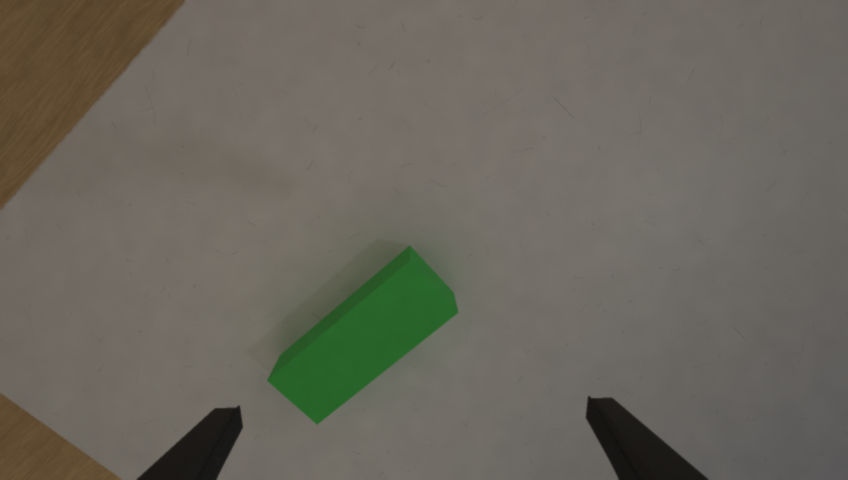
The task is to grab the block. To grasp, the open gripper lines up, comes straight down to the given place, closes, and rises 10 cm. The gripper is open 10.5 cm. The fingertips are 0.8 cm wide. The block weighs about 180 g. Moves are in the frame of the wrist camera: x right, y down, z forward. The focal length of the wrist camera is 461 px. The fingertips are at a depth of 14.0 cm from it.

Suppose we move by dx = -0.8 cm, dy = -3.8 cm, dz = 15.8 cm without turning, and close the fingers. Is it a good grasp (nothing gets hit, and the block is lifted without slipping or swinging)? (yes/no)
no

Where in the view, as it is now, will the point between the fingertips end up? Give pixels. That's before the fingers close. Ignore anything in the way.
(408, 261)

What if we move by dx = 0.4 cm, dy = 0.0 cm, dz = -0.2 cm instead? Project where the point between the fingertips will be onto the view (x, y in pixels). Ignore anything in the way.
(429, 413)

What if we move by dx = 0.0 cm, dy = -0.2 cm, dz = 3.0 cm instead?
(417, 374)

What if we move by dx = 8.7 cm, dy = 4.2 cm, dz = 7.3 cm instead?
(607, 444)

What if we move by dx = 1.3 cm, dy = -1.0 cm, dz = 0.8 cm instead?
(455, 371)
